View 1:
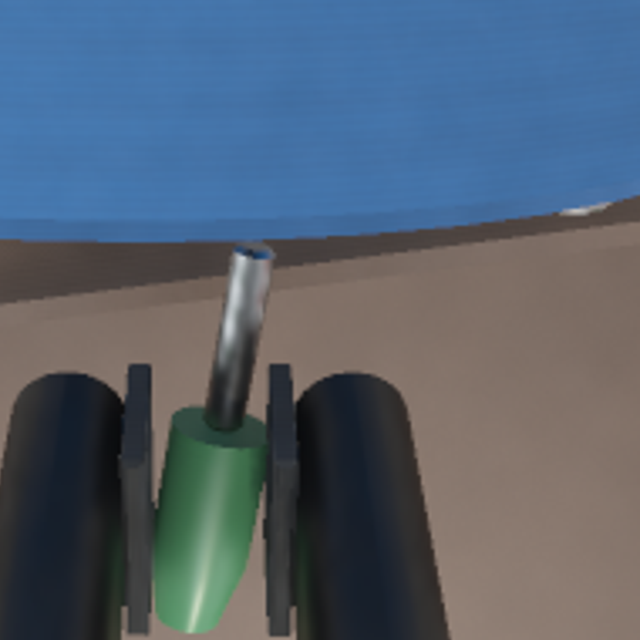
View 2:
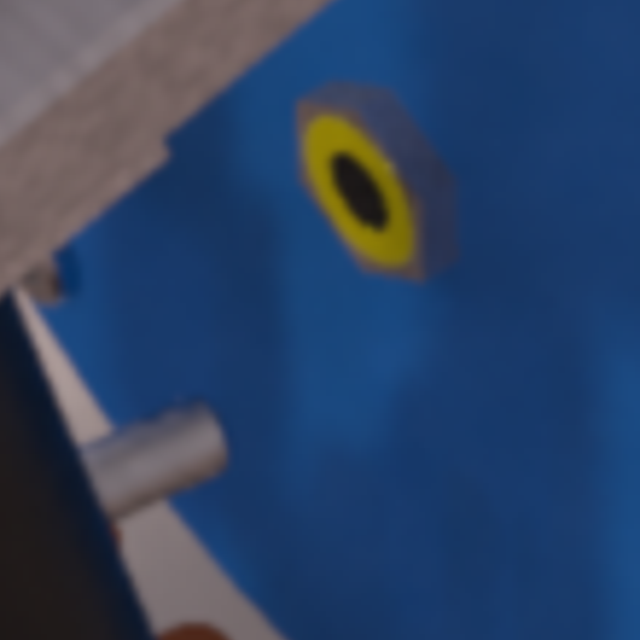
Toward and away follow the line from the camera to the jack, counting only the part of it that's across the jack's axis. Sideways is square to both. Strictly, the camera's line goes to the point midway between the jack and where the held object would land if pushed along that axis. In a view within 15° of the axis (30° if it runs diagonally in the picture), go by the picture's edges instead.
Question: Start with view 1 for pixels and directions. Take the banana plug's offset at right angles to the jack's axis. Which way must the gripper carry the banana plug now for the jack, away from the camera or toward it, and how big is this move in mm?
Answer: Toward the camera, 5.2 mm.

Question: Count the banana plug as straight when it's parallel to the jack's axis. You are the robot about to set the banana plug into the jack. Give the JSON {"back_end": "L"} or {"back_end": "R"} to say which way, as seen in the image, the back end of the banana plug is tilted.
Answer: {"back_end": "L"}

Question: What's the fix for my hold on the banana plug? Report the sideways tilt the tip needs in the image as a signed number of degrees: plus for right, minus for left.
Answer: -9°

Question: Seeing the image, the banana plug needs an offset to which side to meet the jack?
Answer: The left

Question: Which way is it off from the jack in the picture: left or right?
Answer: Right

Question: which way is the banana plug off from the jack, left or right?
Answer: right
